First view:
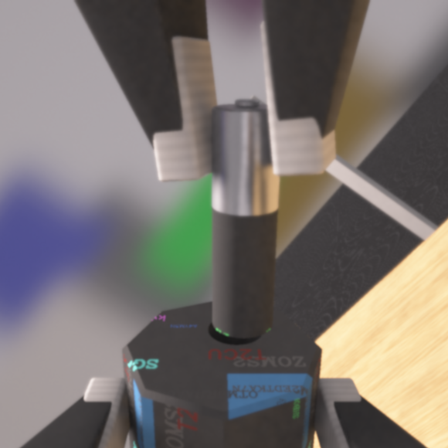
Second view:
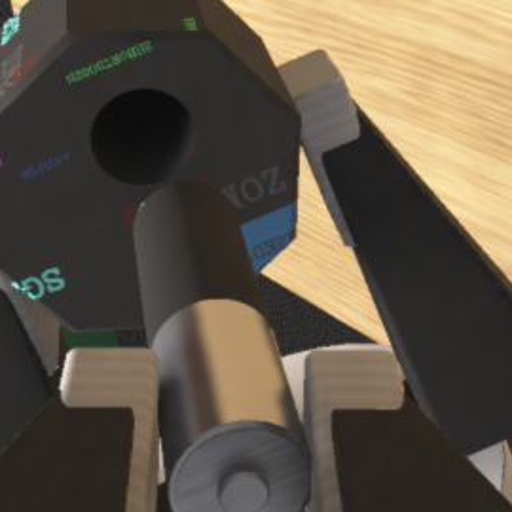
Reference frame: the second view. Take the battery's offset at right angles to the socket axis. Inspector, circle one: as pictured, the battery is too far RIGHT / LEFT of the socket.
Right

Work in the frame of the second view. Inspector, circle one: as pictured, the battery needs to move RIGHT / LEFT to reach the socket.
Left

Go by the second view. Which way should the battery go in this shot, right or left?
It should go left.

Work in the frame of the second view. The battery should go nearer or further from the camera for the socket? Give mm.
Nearer, 10.4 mm.

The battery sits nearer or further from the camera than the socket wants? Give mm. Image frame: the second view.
Further, 10.4 mm.

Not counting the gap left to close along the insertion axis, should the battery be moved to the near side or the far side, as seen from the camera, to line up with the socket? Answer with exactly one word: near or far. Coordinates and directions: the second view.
near
